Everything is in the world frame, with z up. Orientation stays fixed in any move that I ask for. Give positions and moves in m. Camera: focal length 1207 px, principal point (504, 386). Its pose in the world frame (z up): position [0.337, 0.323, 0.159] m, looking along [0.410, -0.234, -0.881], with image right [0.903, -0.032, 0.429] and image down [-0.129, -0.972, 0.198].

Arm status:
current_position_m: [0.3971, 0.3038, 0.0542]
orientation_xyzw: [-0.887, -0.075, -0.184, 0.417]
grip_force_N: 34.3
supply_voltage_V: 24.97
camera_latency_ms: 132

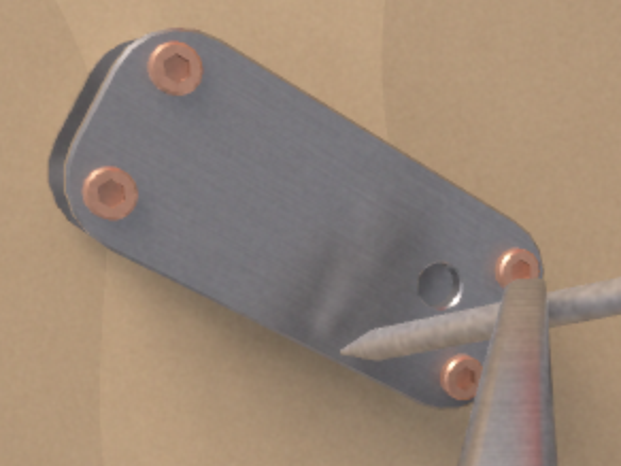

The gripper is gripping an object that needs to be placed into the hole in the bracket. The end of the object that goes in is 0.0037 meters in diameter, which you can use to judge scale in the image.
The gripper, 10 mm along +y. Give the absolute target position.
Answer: [0.3971, 0.3138, 0.0542]

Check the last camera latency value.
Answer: 132 ms

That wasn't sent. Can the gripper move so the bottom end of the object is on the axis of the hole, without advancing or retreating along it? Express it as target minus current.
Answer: [0.0144, 0.0060, 0.0000]
